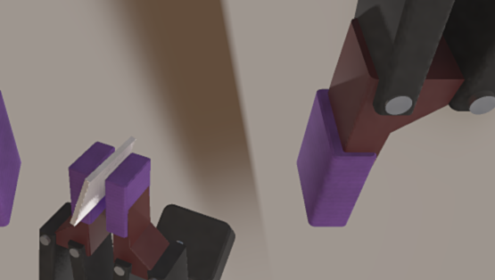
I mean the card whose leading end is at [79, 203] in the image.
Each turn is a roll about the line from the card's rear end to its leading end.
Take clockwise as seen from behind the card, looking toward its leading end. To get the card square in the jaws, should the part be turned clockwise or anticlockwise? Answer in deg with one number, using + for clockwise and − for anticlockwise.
18
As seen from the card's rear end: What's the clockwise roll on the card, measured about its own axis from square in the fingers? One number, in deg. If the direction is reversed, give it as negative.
-18
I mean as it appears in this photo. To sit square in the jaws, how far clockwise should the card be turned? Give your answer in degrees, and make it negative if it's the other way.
-18
